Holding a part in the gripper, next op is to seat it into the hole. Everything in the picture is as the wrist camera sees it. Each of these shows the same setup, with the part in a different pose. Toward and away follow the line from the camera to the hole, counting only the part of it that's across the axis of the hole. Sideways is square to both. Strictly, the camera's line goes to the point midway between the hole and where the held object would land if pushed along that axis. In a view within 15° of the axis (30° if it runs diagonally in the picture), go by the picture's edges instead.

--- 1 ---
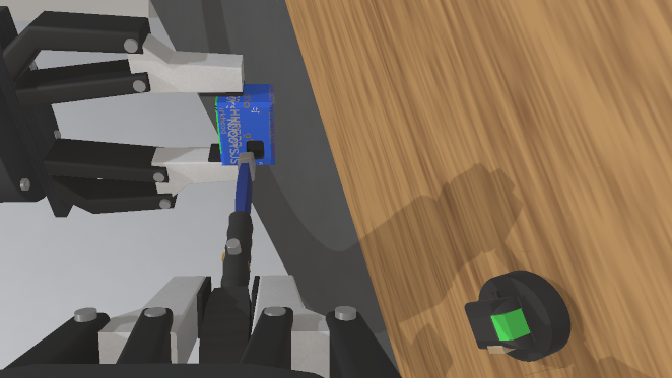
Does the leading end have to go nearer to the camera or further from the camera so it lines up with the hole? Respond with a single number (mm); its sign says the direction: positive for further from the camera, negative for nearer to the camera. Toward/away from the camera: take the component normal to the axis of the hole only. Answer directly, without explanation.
-3.9
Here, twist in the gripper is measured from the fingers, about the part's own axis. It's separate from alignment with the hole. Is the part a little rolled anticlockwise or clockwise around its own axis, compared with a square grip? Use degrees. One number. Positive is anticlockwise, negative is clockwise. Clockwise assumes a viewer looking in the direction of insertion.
5
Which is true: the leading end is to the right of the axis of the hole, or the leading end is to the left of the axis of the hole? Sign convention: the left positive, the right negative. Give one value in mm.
2.8
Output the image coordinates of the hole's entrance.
[255, 150]
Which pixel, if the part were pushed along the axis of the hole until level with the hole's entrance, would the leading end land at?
[247, 157]
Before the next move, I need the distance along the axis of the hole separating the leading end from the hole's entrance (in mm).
1.3 mm

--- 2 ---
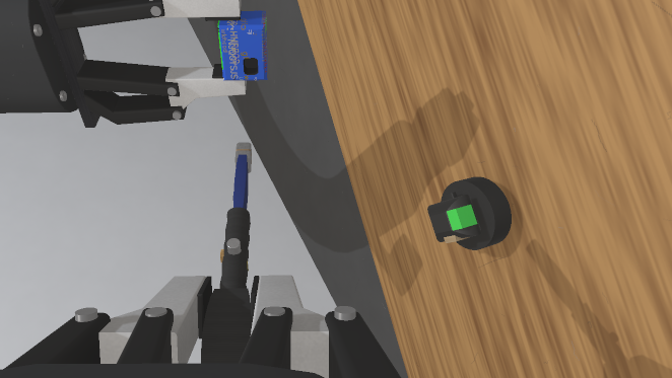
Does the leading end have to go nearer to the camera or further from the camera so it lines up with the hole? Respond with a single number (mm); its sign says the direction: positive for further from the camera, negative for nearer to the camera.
0.0
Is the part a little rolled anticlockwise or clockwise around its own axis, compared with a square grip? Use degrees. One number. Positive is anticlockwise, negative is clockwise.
0
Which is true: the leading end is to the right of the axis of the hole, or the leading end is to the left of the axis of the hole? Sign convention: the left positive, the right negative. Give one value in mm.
0.0
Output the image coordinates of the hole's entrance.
[250, 66]
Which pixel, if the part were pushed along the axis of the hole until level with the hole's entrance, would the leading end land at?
[250, 66]
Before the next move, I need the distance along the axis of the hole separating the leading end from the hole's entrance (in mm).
61.9 mm

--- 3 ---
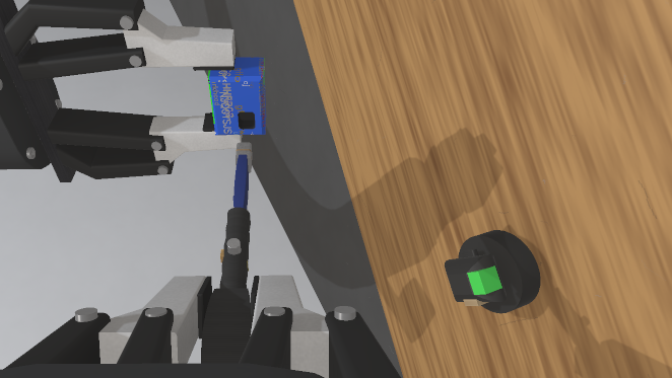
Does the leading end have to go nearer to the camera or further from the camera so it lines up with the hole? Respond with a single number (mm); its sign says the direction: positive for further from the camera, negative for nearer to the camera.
0.1
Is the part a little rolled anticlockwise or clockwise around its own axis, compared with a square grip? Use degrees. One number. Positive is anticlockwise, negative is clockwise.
0
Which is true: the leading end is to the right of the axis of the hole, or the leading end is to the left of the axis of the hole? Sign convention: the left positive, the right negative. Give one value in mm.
-0.1
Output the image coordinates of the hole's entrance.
[246, 120]
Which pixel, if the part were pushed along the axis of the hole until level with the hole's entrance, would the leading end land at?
[246, 120]
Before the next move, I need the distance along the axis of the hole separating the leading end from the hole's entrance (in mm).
18.8 mm

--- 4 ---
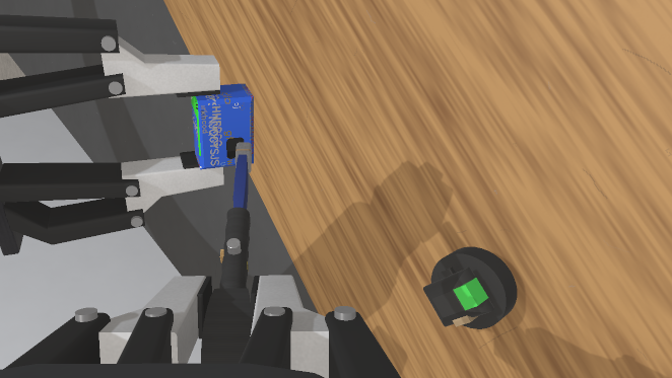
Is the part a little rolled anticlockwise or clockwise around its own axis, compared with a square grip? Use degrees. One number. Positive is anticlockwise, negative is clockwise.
0
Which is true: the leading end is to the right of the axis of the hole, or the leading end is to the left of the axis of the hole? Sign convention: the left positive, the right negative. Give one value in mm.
-2.8
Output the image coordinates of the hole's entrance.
[235, 148]
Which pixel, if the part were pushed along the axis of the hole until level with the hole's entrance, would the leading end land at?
[243, 147]
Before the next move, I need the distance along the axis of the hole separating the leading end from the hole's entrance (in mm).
2.3 mm

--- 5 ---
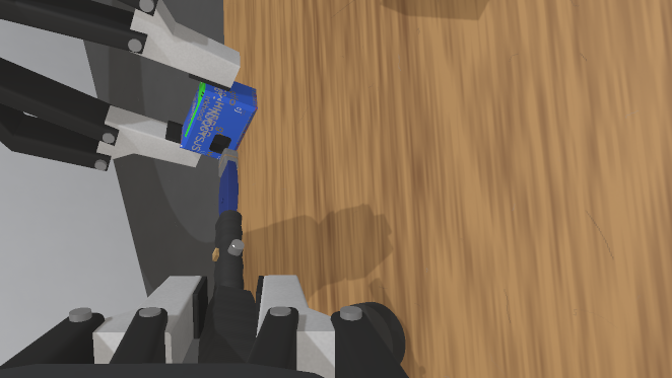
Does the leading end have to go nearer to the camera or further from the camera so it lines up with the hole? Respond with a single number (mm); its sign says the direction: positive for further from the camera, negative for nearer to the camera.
-1.3
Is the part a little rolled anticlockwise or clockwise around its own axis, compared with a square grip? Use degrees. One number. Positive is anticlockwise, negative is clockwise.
-24
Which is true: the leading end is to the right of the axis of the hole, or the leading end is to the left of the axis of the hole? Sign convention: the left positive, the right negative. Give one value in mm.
-3.2
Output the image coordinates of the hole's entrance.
[220, 144]
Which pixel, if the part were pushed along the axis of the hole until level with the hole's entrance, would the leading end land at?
[228, 147]
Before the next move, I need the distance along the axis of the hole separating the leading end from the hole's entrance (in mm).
6.1 mm
